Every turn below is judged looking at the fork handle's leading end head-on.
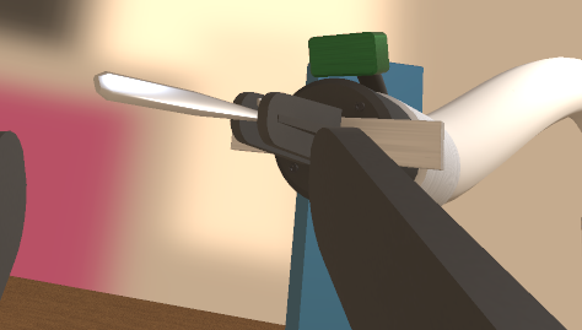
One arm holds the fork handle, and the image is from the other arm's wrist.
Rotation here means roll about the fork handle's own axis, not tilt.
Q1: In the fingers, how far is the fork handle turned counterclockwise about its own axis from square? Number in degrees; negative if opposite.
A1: 28
